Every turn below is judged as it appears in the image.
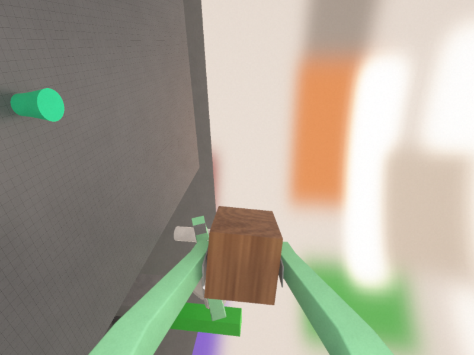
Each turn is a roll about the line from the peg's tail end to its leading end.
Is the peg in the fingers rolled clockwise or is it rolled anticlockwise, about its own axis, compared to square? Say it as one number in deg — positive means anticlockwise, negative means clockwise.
-5
